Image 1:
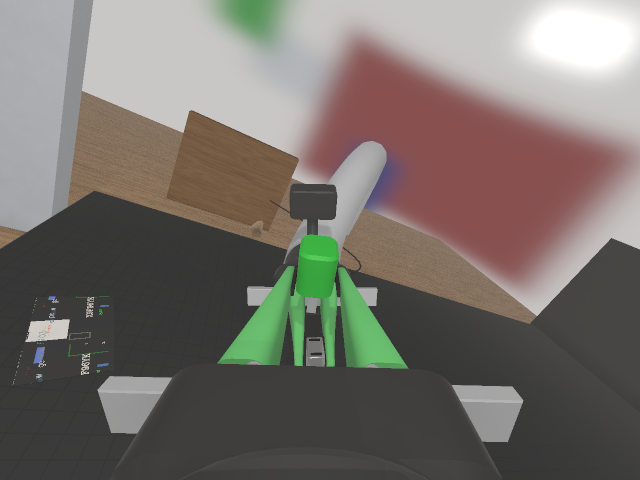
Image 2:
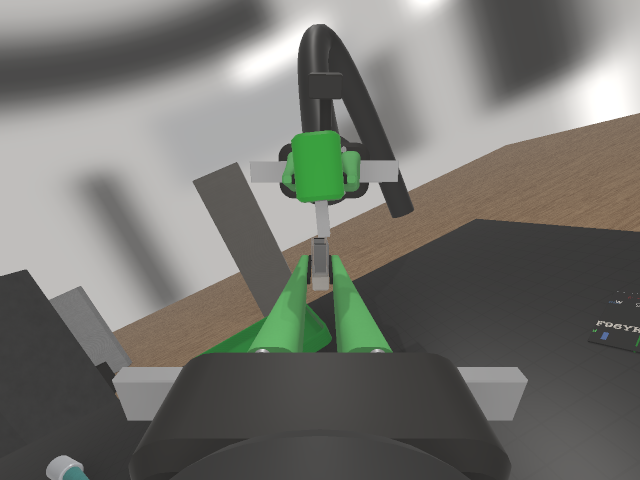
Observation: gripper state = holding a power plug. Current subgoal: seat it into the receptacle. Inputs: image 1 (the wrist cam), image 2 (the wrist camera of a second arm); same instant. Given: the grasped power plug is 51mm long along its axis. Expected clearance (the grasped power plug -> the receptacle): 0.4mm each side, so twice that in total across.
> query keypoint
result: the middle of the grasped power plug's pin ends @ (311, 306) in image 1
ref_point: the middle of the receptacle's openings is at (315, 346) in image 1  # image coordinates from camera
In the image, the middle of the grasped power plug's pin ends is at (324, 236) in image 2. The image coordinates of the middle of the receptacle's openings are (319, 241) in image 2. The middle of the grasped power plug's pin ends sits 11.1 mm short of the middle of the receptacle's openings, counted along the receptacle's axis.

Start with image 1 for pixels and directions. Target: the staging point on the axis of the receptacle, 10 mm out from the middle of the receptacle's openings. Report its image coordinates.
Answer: (315, 333)
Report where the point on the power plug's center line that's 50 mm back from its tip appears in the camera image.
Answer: (319, 246)
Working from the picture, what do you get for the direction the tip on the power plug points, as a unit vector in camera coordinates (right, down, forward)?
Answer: [-0.12, 0.87, 0.49]
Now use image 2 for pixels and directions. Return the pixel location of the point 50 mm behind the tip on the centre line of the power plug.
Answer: (316, 140)
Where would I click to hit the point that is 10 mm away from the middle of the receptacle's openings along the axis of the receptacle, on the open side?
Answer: (319, 226)
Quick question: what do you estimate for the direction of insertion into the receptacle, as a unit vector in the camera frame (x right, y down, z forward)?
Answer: [0.01, 0.96, 0.28]
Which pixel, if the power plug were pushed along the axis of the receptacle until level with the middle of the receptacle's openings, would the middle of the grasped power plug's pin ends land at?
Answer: (324, 255)
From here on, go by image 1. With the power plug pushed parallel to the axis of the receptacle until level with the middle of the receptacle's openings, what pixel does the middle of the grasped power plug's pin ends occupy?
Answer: (310, 319)
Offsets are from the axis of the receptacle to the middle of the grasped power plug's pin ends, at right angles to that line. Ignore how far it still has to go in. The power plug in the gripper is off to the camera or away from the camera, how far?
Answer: Away from the camera, 28.3 mm.
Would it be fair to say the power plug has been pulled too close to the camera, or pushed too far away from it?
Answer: pushed
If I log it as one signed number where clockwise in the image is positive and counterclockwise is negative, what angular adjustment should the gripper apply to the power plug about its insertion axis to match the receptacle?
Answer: -5.4°
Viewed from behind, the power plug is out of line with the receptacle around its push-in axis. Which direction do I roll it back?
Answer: Counterclockwise
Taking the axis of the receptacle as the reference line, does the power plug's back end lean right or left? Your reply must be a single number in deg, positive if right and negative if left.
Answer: +5.0
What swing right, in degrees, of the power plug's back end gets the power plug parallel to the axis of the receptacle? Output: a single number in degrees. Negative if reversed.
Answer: -5.0
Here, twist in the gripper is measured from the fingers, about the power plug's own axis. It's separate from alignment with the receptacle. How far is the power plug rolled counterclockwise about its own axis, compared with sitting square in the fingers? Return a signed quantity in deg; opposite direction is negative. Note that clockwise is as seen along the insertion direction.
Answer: -0.4
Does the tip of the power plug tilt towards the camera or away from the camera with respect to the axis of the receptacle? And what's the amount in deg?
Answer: away, 9.6°
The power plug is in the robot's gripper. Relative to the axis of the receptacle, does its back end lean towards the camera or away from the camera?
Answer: towards
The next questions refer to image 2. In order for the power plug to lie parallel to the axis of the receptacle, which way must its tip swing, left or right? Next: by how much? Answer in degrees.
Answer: left, 4.7°
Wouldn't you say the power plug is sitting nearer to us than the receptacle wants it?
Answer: Yes
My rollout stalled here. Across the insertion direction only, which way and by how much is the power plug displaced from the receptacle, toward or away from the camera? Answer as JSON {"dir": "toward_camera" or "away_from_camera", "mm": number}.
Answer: {"dir": "toward_camera", "mm": 28.4}
